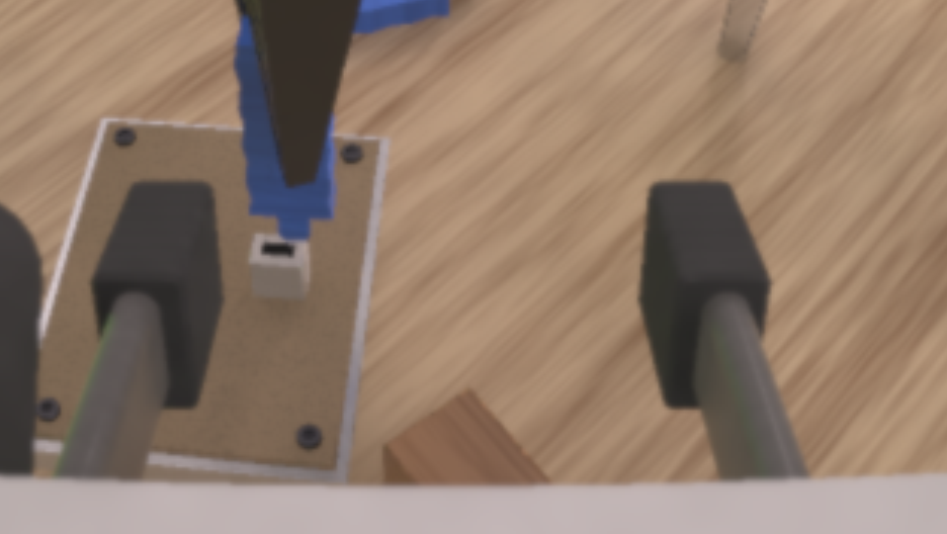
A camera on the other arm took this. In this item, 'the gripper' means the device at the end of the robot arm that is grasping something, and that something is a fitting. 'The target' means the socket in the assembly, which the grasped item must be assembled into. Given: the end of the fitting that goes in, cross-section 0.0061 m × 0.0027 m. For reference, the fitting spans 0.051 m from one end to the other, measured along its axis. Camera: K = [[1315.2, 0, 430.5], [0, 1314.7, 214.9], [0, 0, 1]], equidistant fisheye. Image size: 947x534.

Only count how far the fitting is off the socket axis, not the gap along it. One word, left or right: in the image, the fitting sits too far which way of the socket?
right

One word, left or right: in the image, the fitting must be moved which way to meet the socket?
left

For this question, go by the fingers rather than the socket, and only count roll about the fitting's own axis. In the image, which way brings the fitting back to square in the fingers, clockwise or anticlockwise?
anticlockwise

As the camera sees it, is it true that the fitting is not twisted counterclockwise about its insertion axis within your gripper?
Yes
